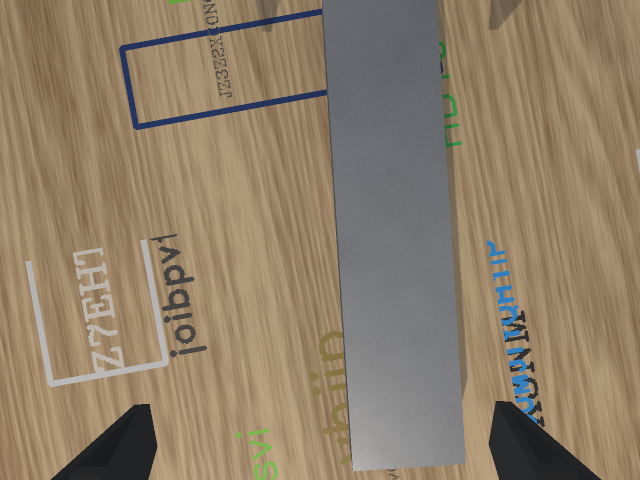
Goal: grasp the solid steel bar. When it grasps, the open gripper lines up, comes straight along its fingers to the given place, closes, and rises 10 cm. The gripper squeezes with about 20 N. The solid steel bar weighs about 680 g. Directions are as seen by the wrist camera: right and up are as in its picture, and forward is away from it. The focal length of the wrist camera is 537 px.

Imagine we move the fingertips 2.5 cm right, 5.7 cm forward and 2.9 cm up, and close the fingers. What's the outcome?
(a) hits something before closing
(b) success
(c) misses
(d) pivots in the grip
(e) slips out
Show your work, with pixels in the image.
Open fingertips: (294, 264) and (514, 263)
Their height above the table: 2.0 cm
Way in: clear.
Between the pads: nothing. They close 0.1 cm short of it.
Answer: c

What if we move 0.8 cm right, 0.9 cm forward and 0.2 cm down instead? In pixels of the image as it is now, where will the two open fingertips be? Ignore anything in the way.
(202, 420) and (513, 417)
